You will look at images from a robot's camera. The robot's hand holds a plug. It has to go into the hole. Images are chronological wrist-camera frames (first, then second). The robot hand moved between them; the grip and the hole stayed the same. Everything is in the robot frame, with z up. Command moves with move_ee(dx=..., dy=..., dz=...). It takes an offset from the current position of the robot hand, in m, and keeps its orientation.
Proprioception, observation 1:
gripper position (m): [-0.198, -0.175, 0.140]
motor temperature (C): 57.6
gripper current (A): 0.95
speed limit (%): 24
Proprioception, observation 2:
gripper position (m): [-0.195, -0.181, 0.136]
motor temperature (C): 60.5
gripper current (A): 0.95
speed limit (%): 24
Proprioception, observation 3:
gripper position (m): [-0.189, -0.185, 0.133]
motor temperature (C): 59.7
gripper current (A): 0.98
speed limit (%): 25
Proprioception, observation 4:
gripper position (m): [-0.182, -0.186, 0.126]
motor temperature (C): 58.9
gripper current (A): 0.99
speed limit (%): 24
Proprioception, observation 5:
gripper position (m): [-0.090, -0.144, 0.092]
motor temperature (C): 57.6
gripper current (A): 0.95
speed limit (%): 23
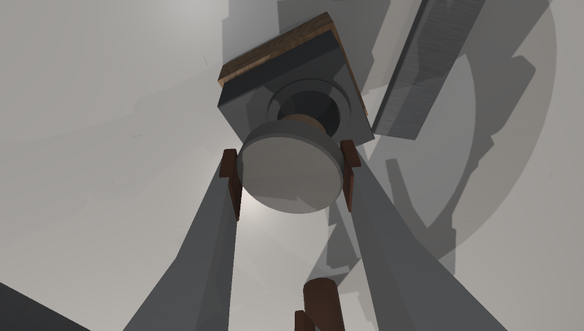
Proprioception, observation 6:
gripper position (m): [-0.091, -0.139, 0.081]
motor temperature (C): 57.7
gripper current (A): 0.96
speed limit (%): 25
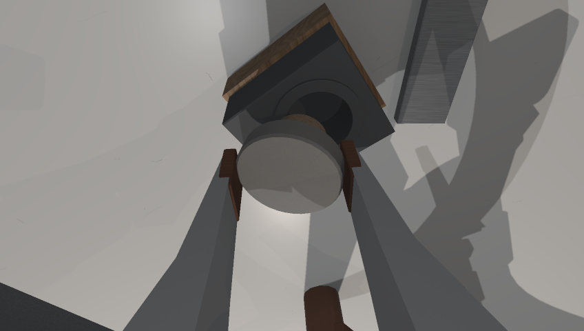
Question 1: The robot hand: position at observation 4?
[-0.182, -0.186, 0.126]
